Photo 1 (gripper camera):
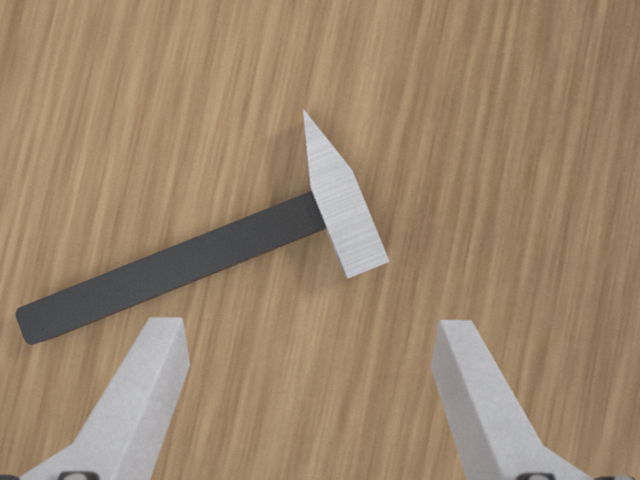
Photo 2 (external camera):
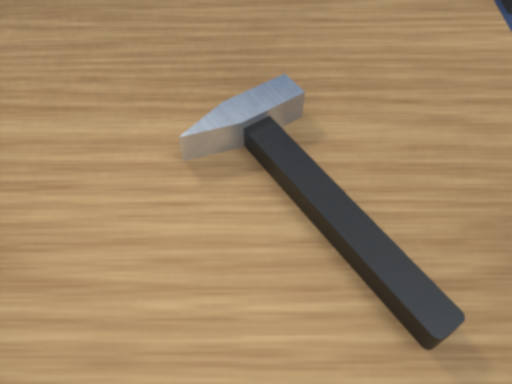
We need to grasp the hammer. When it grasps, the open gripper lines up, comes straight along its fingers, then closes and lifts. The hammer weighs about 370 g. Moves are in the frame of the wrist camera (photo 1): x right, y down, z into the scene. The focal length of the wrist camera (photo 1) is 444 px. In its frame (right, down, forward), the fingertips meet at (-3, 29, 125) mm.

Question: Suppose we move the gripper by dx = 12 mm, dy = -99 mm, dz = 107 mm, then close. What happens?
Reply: The fingers miss it, and close on air.
